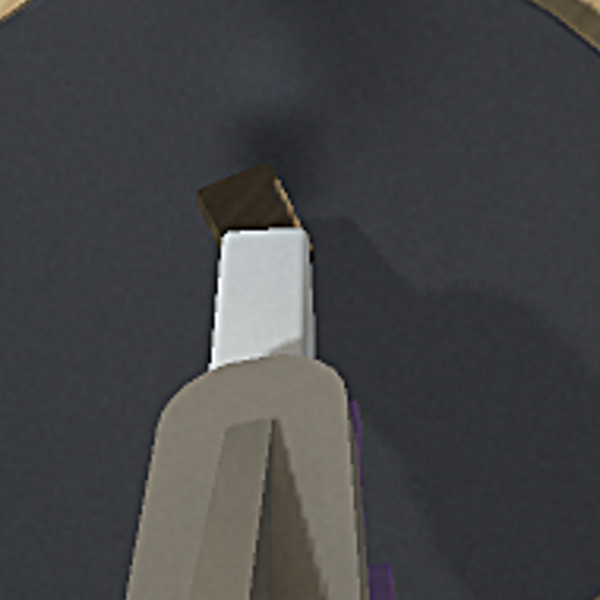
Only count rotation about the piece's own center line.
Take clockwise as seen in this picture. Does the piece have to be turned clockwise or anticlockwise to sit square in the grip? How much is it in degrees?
8° anticlockwise

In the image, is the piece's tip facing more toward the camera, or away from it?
away

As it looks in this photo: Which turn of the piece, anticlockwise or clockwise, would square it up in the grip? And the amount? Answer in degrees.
8° anticlockwise
